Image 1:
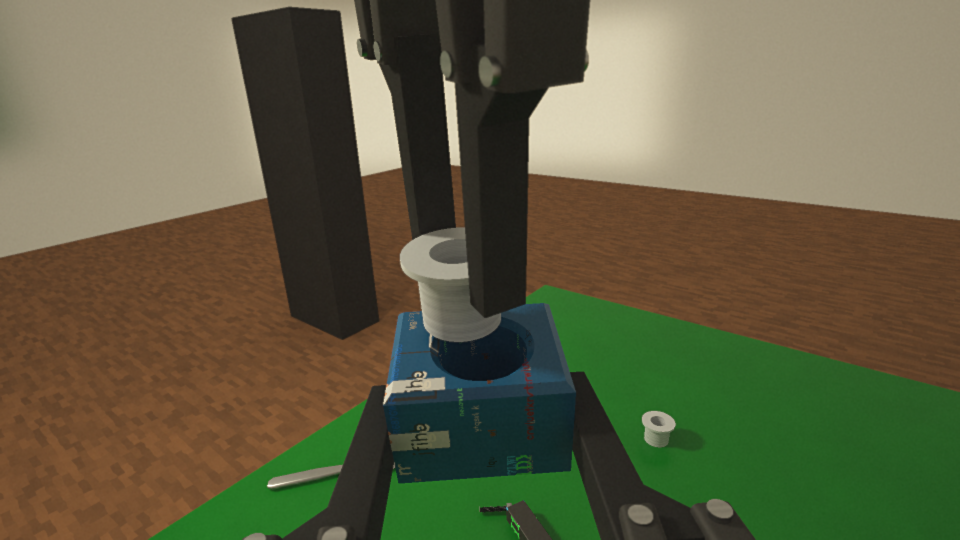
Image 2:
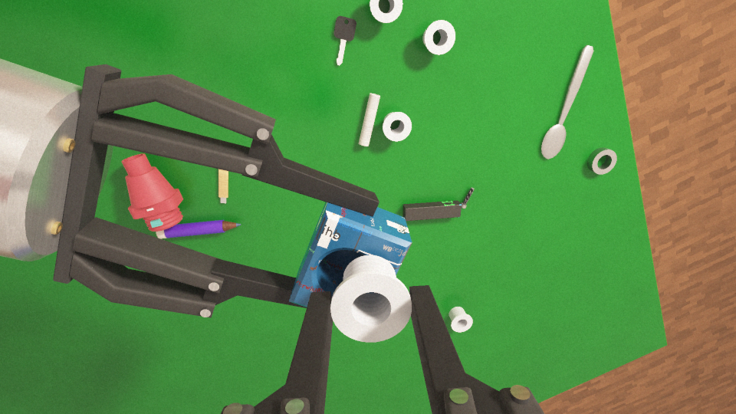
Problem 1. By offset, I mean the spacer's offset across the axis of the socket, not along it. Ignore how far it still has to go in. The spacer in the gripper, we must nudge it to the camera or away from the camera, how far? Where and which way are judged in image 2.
Away from the camera, 1.3 mm.

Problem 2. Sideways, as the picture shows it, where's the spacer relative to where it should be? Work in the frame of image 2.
Too far right

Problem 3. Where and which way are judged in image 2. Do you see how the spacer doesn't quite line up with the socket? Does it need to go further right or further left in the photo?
It needs to go further left.

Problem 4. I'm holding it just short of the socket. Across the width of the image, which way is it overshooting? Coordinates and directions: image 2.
To the right.
